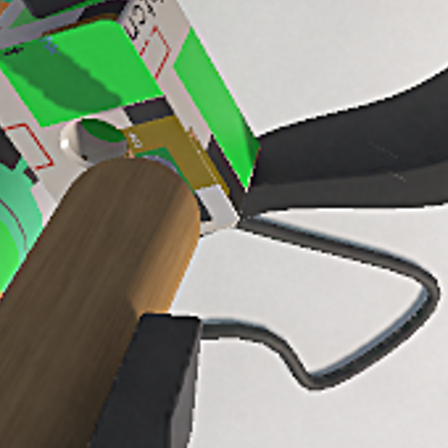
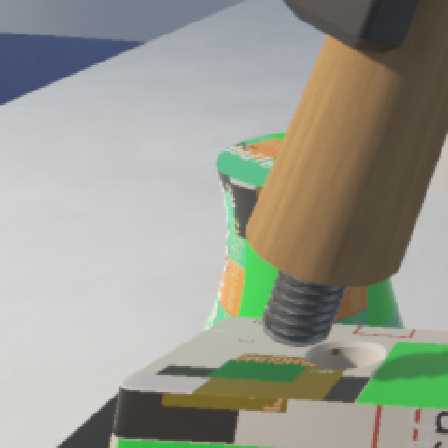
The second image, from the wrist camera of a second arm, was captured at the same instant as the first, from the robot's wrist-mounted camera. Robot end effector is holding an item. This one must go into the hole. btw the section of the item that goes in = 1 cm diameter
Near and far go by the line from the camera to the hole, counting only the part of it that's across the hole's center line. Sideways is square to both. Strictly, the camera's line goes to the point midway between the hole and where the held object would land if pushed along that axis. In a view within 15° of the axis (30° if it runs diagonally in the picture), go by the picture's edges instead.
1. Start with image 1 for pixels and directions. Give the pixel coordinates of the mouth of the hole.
(95, 145)

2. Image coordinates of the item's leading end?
(151, 181)

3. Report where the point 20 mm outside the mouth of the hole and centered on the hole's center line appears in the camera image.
(46, 238)

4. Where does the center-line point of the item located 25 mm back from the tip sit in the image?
(108, 265)

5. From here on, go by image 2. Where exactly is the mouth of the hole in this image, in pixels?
(346, 353)

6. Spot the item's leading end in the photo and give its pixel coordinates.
(295, 326)

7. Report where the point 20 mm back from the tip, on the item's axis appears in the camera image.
(343, 203)

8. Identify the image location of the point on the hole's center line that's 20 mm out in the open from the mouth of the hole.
(362, 229)

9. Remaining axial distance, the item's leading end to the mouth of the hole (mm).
7.6 mm

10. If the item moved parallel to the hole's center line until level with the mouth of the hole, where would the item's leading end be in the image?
(288, 381)

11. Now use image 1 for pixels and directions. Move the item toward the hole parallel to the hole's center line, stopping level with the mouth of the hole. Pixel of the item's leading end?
(165, 149)

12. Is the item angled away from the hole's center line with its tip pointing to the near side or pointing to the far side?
far side

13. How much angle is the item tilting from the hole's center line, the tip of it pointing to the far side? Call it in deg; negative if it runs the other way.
20

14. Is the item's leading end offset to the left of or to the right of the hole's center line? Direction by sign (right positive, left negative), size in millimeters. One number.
11.5

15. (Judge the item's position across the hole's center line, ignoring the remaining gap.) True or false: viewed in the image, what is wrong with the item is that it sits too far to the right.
True

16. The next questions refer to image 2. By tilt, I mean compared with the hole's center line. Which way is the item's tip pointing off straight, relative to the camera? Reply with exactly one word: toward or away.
away

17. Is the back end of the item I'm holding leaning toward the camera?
Yes.
